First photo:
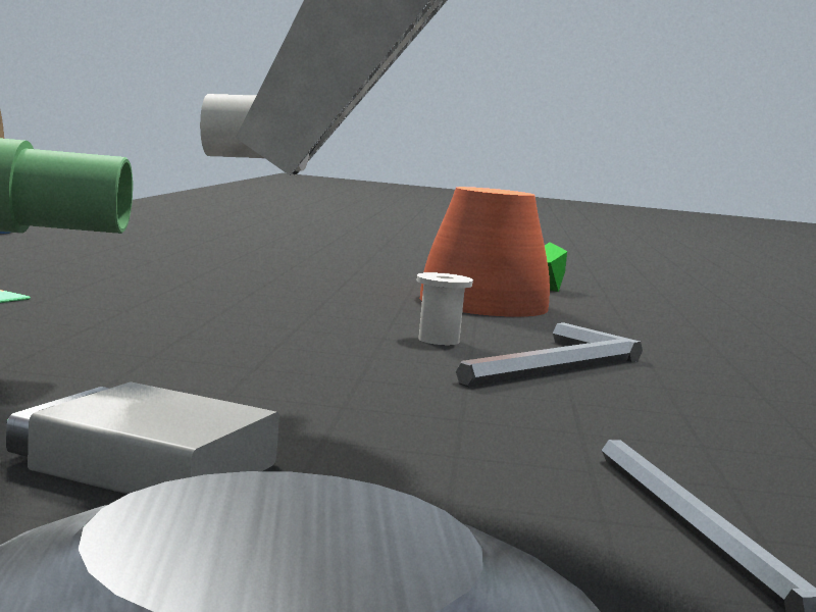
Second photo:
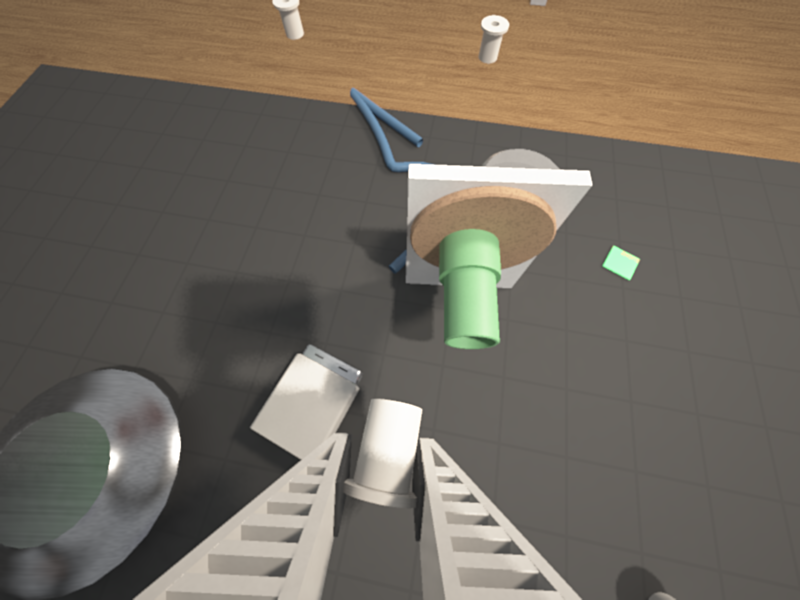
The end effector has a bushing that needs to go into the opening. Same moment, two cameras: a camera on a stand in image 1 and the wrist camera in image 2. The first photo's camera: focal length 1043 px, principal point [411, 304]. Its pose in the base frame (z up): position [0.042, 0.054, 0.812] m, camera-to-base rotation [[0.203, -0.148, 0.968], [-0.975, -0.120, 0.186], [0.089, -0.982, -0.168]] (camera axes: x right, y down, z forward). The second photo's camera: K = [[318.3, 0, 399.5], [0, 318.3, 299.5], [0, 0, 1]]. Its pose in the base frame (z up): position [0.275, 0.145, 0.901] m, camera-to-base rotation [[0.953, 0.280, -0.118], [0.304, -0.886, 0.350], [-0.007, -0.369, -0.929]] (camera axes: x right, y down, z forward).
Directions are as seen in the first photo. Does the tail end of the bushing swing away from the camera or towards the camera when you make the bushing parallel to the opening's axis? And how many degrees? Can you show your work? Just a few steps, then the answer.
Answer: Tip at [208, 125]
10 mm back along its center line: [251, 126]
If it were straight, that would be at [252, 129]
The difference has a component of 0.7 px towards the camera
At about 0.48 px/mm, that's 0.7 / 0.48 = 1.5 mm
Its tail end leans asin(1.5 / 10) = 9° that way, so its tip points away from the camera
Final answer: 9° away
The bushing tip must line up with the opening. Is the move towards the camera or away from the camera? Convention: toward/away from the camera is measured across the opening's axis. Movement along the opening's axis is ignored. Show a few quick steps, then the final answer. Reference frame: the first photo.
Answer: The first photo: tip at [208, 125], opening at [124, 195]
The second photo: tip at [396, 405], opening at [471, 342]
Let g be the gap along the axis, d the offset away from the first photo's camera, and s the offset downward in the first photo
s ≈ -18.7 mm
In the first photo it looks 17.6 mm out along the axis: 0.98 g + 0.21 d + 0.01 s = 17.6
In the second photo it looks -20.5 mm across the axis (right is positive): 0.97 d - 0.26 s = -20.5
Solving: g = 23.8 mm, d = -26.1 mm
Final answer: away
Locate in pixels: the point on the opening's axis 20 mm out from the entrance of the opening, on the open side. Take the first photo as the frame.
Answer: [203, 202]
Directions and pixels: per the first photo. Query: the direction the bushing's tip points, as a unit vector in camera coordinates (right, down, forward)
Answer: [-1.00, -0.05, 0.08]
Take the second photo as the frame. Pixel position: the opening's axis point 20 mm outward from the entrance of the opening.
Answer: [472, 401]
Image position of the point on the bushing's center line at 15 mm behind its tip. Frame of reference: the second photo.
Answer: [385, 465]
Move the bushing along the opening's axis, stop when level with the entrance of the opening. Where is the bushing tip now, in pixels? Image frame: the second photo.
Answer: [401, 322]
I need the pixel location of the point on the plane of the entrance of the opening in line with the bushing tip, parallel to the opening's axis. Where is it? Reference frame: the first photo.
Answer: [104, 115]
